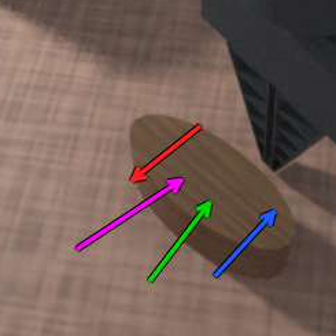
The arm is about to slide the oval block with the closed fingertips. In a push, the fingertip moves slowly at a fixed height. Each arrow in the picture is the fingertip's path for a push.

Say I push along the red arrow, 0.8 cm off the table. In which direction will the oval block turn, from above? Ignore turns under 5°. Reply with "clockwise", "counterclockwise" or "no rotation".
counterclockwise
